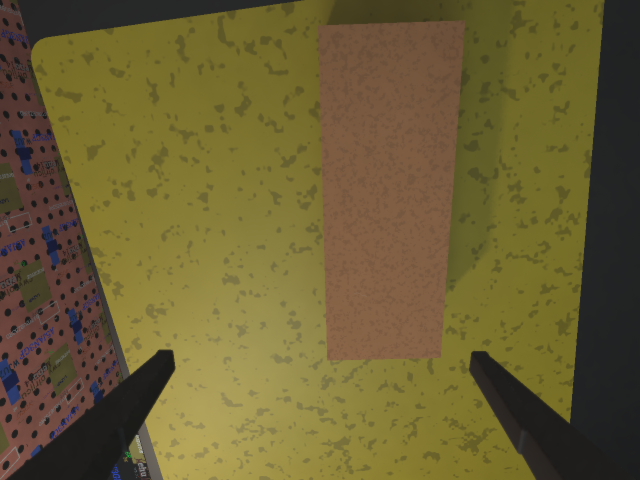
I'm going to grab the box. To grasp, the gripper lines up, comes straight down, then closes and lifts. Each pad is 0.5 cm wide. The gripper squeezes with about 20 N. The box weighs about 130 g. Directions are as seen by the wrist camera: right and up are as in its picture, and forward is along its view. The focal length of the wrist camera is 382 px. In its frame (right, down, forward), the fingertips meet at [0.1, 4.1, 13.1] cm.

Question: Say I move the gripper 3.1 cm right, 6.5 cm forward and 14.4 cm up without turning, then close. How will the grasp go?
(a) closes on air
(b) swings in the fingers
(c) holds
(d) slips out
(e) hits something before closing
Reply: c

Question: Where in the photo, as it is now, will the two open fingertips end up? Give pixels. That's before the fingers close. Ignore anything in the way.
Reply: [284, 39] and [481, 39]

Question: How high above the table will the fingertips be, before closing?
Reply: 2.0 cm

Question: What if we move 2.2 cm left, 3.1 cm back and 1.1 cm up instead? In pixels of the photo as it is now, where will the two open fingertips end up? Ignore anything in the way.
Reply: [46, 352] and [430, 354]

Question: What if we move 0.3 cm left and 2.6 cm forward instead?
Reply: [192, 339] and [438, 340]
